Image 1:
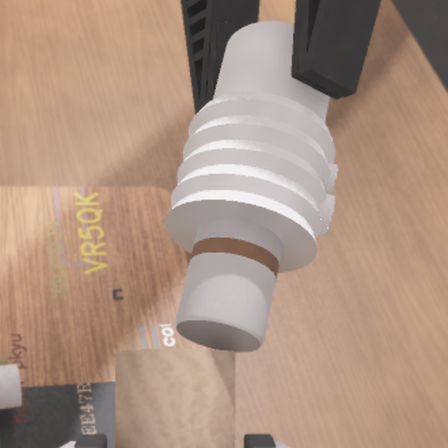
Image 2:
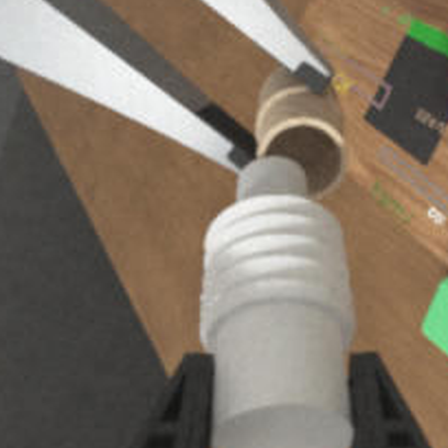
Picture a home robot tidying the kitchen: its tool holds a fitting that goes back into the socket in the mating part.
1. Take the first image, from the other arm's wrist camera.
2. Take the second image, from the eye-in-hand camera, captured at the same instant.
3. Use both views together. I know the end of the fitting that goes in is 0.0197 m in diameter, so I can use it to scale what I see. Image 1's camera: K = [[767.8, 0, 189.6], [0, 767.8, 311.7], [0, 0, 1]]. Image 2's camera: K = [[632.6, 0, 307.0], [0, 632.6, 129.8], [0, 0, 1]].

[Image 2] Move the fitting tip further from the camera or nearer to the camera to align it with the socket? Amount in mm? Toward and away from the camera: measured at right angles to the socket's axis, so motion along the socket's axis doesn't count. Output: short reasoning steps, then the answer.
Image 2: tip at [272, 181], socket at [302, 161]
Image 1: tip at [218, 336], socket at [175, 352]
Let g be the gap along the axis, d the offset away from image 2's camera, and s the offset to the right in image 2
s ≈ -8.7 mm
In image 2 it looks 5.1 mm out along the axis: 0.38 g + 0.92 d + 0.06 s = 5.1
In image 1 it looks 3.3 mm out along the axis: 1.0 g - 0.03 d - 0.04 s = 3.3
Solving: g = 3.1 mm, d = 4.8 mm
Answer: Nearer, 4.8 mm

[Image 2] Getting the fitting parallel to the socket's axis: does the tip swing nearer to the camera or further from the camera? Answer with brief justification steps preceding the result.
If it were straight, the fitting would be seen about 24° from end-on
It's seen about 43° from end-on
Its tail end leans 43 - 24 = 19° further from the camera, so its tip points nearer to the camera
Answer: Further

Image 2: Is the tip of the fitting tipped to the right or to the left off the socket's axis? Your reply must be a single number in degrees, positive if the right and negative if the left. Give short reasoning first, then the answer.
Tip at [272, 181]
50 mm back along its center line: [278, 333]
If it were straight, that would be at [267, 279]
The difference has a component of 9.7 px to the right
At about 4.61 px/mm, that's 9.7 / 4.61 = 2.1 mm
Its tail end leans asin(2.1 / 50) = 2° that way, so its tip points to the left
Answer: -2
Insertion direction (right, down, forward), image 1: [0.00, 0.99, -0.11]
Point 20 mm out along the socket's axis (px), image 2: [304, 190]
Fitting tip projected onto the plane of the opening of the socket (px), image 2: [272, 176]
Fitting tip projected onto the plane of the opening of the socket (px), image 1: [218, 351]

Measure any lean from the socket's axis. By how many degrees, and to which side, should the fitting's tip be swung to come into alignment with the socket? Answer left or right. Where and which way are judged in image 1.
12 degrees, right

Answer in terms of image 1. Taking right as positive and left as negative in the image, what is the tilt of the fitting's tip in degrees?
-12°
